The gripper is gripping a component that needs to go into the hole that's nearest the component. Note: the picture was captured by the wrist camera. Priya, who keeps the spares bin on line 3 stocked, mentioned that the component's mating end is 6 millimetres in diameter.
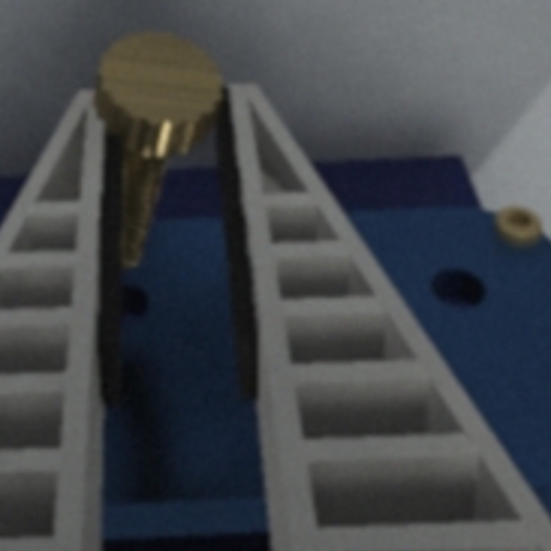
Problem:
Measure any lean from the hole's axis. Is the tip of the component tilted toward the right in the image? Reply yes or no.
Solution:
no
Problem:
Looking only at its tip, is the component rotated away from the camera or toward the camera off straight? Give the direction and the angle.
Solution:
Away from the camera, 13°
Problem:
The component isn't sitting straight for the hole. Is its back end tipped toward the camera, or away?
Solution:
Toward
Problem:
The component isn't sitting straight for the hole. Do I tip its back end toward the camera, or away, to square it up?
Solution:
Away
